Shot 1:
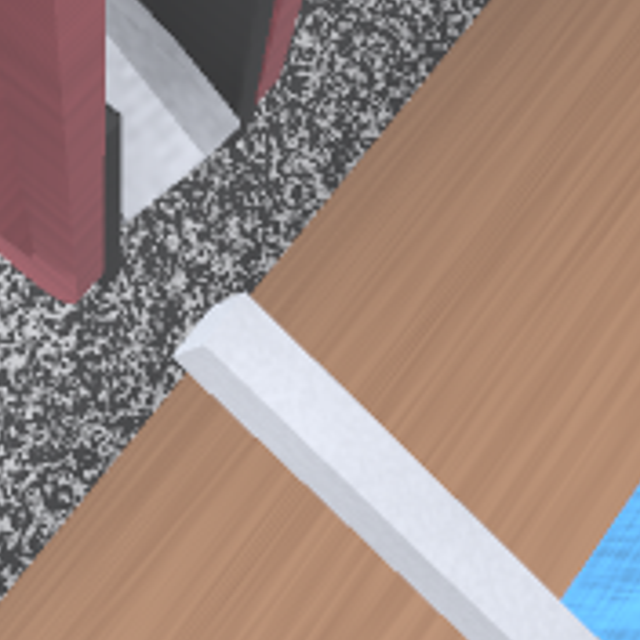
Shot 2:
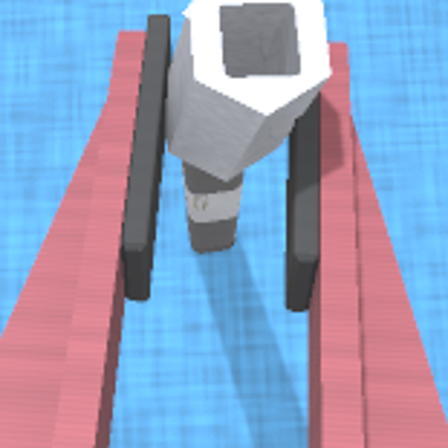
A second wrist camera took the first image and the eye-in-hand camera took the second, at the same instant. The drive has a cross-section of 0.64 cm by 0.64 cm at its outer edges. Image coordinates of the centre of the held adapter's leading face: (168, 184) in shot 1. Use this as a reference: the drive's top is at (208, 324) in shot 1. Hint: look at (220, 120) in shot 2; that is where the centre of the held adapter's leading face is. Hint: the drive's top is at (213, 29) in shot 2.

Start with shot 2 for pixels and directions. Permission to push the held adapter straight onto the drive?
Not yet. Swing the held adapter's rear end 7.6 degrees left, pivoting on its leading end. Roll it 4.3 degrees counterclockwise, as seen from its rear end. Shift the held adapter 1 mm left and 15 mm to the far side. Then guide it straight on.
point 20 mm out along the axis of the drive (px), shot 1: (35, 157)
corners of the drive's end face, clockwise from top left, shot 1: (211, 306), (246, 290), (204, 344), (170, 358)
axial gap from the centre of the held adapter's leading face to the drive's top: 12 mm
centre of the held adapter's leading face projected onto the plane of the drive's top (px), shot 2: (219, 148)
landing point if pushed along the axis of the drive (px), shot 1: (286, 300)
